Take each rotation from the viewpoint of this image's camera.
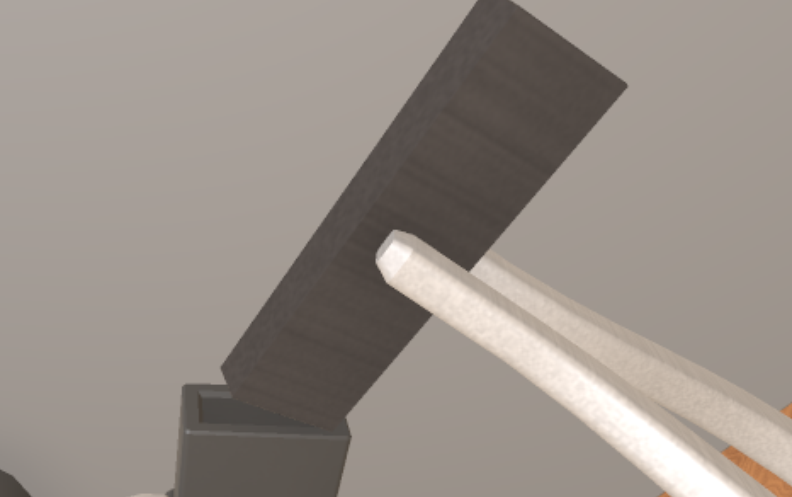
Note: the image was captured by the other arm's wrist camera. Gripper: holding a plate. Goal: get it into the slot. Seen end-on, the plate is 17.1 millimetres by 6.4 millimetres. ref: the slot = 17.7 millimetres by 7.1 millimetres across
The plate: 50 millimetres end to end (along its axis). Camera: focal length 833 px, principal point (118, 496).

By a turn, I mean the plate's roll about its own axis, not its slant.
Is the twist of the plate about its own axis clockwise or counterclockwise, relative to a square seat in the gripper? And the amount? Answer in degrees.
Counterclockwise, 29 degrees
